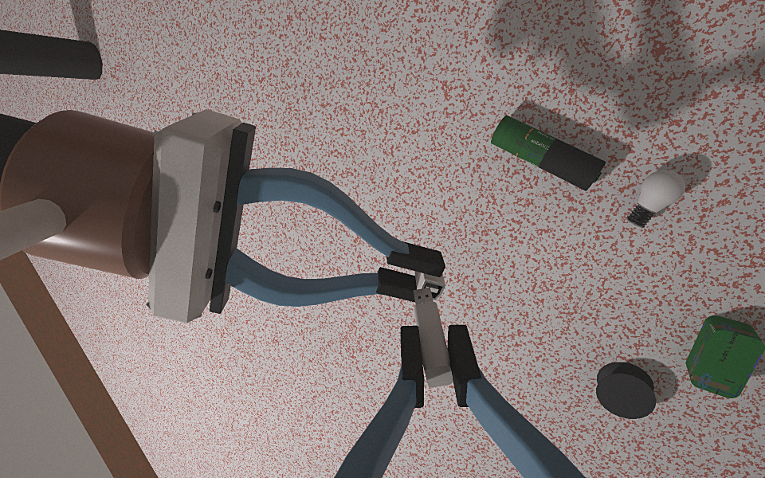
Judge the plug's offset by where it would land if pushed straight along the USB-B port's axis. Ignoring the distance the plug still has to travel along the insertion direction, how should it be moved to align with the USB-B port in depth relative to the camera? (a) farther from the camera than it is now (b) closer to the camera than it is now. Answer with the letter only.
a
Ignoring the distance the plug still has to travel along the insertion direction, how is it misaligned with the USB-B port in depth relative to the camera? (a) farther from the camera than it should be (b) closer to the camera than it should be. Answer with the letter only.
b
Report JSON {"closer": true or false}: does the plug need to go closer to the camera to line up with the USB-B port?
{"closer": false}
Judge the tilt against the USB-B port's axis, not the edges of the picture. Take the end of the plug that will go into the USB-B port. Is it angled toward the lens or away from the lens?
Toward the lens
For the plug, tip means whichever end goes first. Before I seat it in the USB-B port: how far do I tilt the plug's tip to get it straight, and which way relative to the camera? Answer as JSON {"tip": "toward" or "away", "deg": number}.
{"tip": "away", "deg": 7.3}
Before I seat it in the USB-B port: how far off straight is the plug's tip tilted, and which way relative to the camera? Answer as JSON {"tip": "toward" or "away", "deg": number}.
{"tip": "toward", "deg": 7.3}
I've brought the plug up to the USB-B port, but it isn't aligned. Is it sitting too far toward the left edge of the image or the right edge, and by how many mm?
The left edge, 4.5 mm
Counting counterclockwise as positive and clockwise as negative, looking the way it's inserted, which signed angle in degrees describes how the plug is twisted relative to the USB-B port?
29.7°
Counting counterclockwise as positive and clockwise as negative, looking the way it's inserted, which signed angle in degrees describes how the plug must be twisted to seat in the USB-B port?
-29.7°
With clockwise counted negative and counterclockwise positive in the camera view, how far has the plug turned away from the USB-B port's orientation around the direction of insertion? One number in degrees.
+29.7°
